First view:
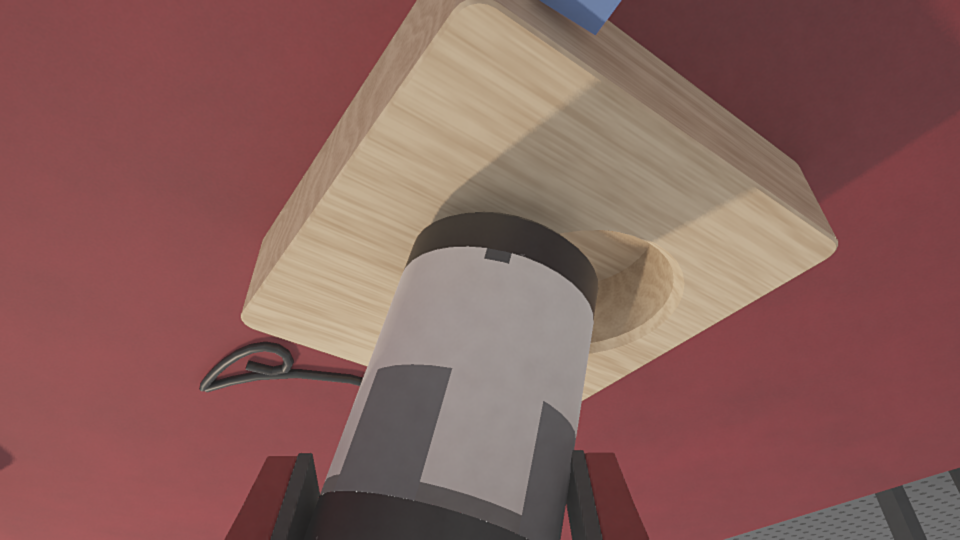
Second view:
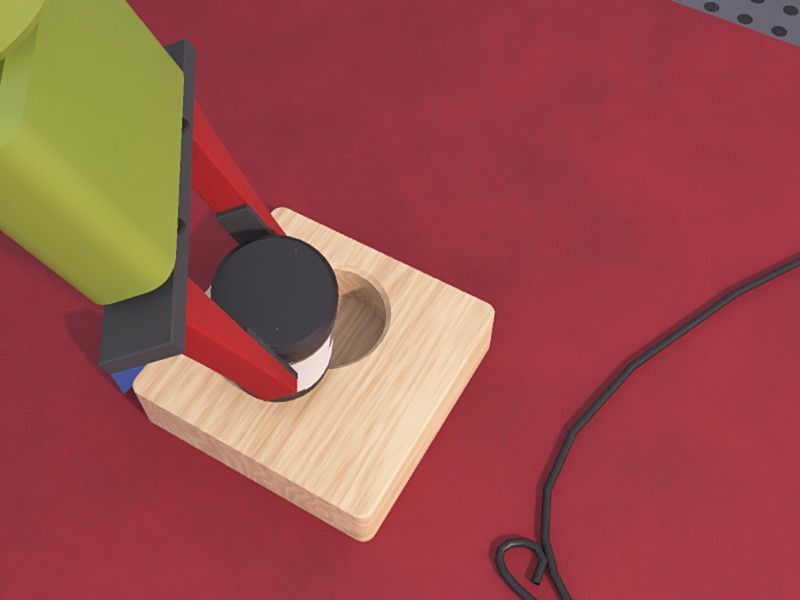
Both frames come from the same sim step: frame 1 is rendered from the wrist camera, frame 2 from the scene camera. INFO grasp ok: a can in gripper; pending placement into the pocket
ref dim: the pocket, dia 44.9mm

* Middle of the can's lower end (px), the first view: (505,267)
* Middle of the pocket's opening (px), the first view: (579,300)
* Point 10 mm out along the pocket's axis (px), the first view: (584,335)
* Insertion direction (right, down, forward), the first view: [-0.01, -0.77, 0.64]
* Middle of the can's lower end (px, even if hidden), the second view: (277,351)
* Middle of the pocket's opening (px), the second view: (328,313)
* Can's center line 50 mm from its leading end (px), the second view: (275,309)
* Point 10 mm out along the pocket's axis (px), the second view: (326,299)
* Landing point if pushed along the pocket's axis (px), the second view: (279,359)
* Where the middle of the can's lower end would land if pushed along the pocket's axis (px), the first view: (504,247)

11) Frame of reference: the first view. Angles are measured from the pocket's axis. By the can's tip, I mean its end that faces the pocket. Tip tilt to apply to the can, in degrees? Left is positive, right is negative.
+15°

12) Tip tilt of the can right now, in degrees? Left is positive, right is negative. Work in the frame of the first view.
-15°

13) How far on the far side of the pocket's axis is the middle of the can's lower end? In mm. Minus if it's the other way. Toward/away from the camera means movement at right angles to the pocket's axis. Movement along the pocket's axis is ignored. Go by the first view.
-21.6

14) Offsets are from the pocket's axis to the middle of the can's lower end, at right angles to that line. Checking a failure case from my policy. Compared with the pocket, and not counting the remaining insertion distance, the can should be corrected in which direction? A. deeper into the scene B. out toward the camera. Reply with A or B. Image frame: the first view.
A

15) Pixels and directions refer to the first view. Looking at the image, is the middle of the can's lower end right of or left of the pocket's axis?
Left

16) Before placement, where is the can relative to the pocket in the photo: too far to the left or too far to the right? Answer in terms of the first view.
It's too far to the left.

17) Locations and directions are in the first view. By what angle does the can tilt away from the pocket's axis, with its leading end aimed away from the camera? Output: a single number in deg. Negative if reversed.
-3

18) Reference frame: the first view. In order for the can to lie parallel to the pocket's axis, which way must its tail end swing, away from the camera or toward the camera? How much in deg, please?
Toward, 3 degrees

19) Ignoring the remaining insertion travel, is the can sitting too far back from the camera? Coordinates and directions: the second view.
No.
